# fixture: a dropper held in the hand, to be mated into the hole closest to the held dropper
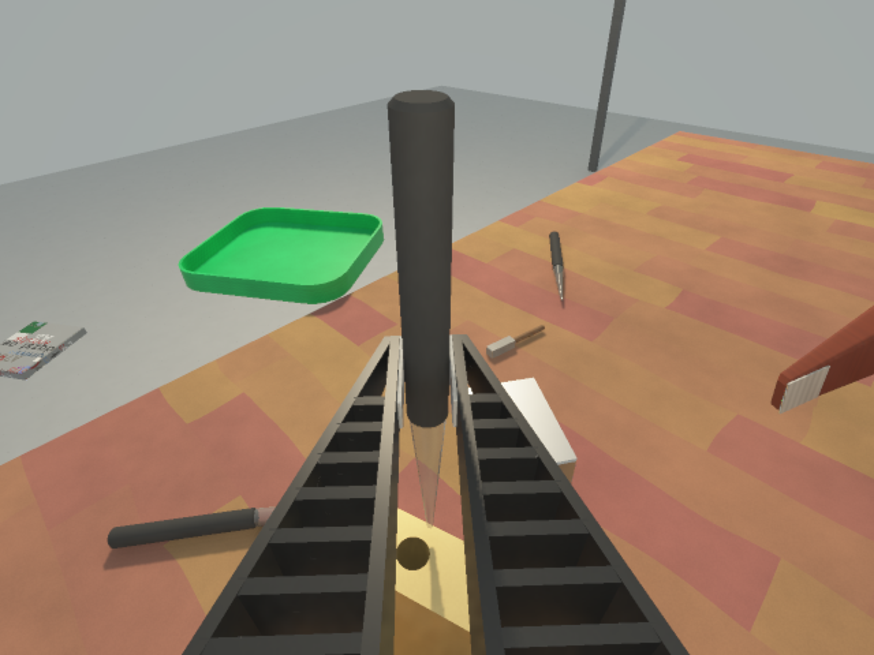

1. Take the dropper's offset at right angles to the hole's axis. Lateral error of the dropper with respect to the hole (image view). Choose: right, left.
Right
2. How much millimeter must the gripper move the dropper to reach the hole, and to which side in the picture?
4 mm to the left
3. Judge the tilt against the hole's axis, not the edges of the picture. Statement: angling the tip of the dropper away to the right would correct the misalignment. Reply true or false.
false
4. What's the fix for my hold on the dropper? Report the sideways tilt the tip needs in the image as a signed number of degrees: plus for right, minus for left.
-4°
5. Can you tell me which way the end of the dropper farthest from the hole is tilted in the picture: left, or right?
Left
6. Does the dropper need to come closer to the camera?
Yes.
